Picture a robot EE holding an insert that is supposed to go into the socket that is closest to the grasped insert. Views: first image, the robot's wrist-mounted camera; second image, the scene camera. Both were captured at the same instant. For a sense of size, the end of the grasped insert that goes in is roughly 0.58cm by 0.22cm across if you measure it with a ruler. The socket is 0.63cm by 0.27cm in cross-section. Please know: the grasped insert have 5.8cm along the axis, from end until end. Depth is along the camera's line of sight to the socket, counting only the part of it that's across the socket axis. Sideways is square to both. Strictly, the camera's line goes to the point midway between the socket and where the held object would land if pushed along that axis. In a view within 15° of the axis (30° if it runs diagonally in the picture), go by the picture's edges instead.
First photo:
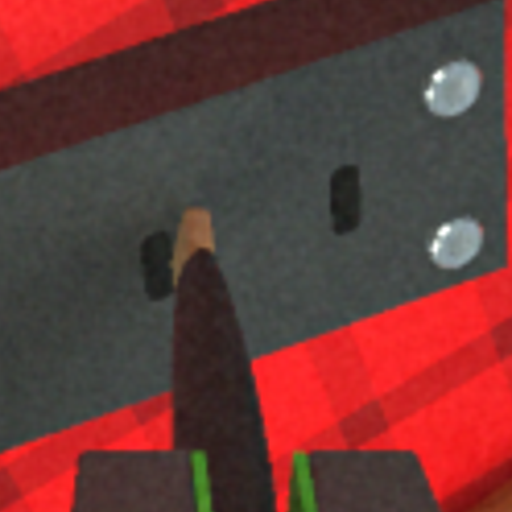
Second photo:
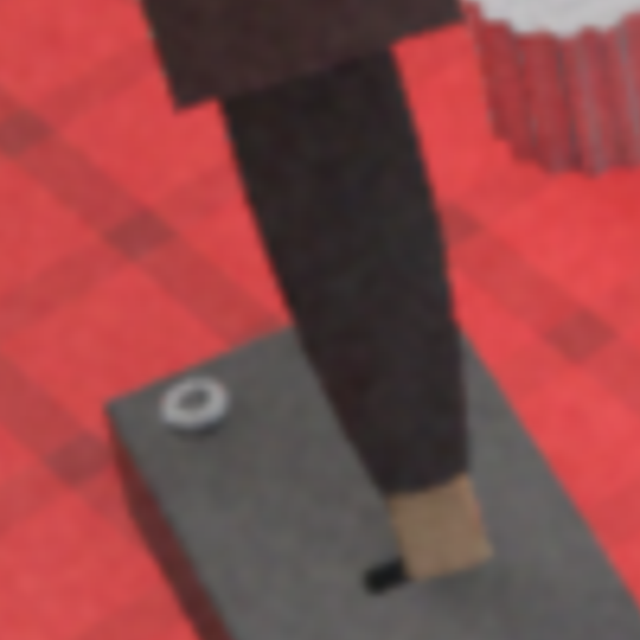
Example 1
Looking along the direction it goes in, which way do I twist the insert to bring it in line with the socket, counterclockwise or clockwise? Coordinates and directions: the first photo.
Twist it 17° counterclockwise.

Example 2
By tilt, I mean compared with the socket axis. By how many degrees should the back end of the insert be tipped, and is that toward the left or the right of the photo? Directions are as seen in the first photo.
18°, toward the right.

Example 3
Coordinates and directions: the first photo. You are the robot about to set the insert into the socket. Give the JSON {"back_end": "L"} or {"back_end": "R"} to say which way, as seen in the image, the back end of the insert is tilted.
{"back_end": "L"}

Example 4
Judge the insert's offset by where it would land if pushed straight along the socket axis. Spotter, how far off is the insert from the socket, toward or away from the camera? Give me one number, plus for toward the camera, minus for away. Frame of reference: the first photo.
+1.0 mm

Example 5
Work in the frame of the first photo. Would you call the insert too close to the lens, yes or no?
Yes

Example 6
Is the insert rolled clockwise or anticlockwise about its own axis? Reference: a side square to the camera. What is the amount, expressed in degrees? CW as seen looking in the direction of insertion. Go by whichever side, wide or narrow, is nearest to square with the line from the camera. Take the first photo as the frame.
Clockwise, 17°

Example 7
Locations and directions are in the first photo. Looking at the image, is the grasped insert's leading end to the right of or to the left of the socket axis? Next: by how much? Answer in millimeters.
Right, 3.4 mm

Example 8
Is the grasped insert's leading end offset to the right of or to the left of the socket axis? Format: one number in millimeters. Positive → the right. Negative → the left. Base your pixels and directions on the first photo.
3.4
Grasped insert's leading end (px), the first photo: (190, 238)
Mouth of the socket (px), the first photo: (158, 267)
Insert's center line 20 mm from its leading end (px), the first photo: (210, 391)
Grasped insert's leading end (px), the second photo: (448, 565)
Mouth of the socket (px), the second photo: (405, 569)
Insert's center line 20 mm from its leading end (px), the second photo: (371, 302)
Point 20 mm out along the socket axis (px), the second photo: (358, 356)
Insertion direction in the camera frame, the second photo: [0.13, 0.83, 0.54]
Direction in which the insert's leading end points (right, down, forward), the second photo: [0.25, 0.94, 0.23]
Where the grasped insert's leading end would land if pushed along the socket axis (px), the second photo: (451, 578)
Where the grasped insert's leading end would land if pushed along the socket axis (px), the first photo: (184, 230)

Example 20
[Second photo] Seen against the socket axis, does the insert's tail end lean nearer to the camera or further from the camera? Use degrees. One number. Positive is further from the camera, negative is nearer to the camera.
20
